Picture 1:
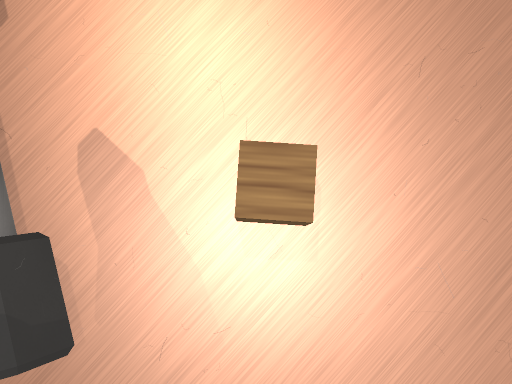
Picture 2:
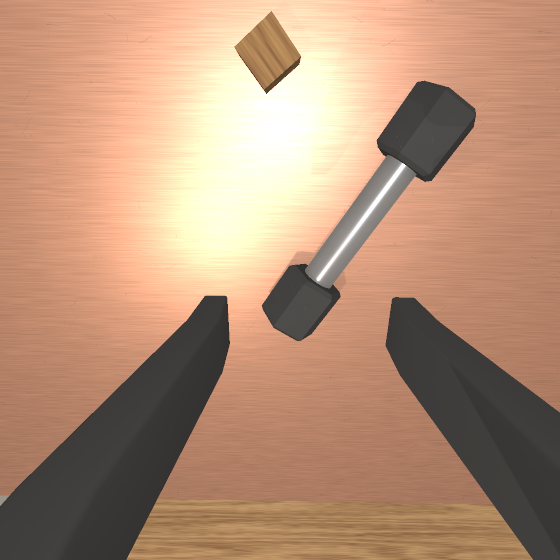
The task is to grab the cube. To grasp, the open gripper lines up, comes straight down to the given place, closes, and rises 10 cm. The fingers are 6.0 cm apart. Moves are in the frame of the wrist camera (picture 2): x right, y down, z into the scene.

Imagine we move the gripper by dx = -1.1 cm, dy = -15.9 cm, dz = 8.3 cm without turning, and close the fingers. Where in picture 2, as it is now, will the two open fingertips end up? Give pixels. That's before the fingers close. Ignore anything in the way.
[229, 45] and [328, 46]

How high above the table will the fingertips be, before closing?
2.2 cm

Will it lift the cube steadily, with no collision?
Yes
